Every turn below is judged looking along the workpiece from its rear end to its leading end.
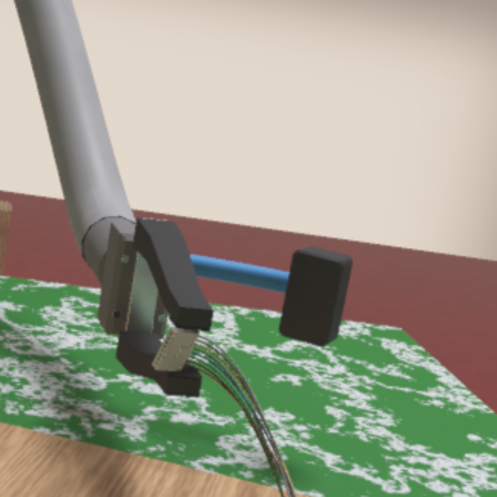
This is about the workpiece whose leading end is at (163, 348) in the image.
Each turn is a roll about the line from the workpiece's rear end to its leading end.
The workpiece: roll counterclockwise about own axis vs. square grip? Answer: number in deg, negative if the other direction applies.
16
